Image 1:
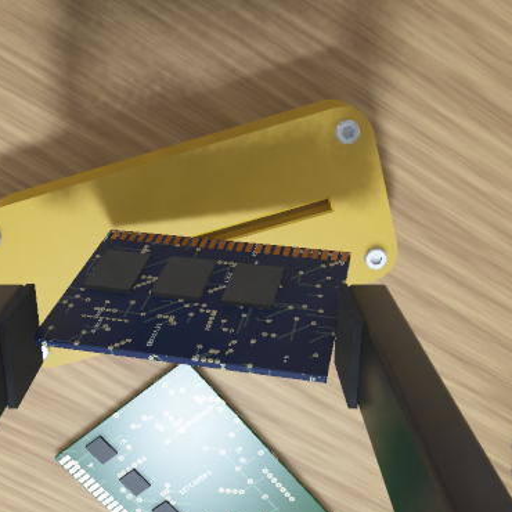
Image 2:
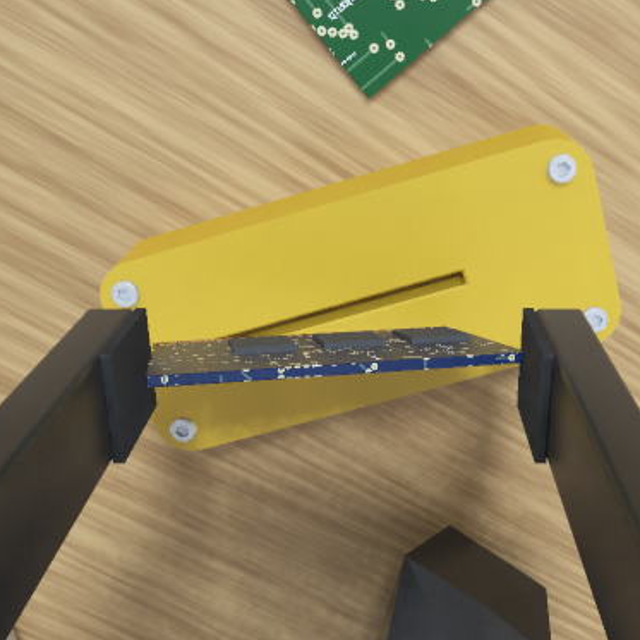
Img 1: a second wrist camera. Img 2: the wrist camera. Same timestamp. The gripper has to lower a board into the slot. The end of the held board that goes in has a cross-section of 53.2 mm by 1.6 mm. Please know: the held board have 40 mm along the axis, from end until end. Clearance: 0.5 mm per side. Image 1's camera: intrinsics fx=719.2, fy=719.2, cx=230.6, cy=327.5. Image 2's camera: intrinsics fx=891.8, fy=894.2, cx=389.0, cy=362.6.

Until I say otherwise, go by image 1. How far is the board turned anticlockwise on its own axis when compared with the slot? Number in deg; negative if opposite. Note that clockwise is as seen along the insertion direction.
-16

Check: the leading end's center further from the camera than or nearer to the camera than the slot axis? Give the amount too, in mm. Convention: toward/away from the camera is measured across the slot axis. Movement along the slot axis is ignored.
1.2 mm nearer

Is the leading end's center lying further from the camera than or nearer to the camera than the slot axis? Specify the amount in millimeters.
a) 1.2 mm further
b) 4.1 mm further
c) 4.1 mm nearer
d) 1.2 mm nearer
d

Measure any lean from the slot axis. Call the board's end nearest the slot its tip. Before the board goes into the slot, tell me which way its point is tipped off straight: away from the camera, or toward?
Toward

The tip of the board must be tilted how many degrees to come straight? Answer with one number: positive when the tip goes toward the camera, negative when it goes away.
-16°
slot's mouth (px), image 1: (214, 237)
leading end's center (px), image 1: (227, 243)
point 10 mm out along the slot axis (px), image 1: (213, 250)
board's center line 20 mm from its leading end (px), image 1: (202, 295)
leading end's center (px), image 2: (305, 338)
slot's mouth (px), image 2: (324, 316)
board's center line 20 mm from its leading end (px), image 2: (323, 351)
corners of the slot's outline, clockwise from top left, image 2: (187, 348), (462, 271), (465, 284), (192, 360)
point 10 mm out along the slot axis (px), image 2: (321, 336)
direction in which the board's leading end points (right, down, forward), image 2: [-0.23, -0.13, 0.96]
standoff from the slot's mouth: 8.3 mm
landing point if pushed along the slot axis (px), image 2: (309, 322)
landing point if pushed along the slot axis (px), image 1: (227, 232)
